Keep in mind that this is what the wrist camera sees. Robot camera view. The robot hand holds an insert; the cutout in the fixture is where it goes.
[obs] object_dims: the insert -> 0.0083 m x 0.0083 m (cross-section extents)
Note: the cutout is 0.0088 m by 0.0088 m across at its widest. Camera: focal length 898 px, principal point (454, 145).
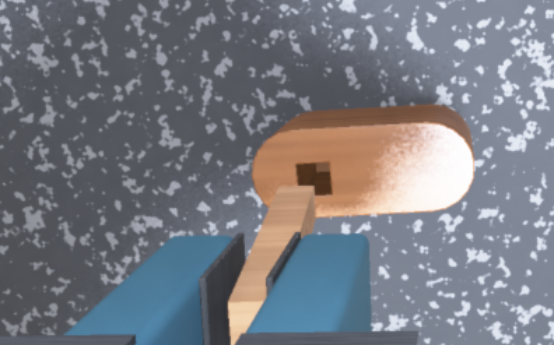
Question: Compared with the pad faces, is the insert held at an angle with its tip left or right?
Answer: Left
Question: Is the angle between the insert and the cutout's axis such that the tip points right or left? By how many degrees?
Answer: Left, 4 degrees
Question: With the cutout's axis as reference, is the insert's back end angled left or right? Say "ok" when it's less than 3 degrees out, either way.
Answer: Right
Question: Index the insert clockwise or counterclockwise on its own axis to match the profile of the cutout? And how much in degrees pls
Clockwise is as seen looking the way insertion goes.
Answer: Counterclockwise, 2 degrees
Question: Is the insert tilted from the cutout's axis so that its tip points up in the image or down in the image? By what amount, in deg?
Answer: Up, 4 degrees
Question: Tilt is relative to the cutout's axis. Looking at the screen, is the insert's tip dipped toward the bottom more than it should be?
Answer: No
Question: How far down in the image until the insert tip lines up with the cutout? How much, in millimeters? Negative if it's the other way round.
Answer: 0.0
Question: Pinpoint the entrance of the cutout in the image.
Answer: (313, 179)
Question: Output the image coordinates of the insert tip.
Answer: (297, 202)
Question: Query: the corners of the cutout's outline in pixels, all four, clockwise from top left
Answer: (295, 164), (329, 162), (331, 195), (298, 197)
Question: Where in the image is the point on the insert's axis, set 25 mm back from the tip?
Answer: (284, 239)
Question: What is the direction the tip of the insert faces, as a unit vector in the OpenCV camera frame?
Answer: [-0.06, -0.24, 0.97]
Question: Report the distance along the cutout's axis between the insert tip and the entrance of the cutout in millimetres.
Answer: 24.9 mm
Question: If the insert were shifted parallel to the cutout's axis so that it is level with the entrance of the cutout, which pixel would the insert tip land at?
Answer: (313, 179)
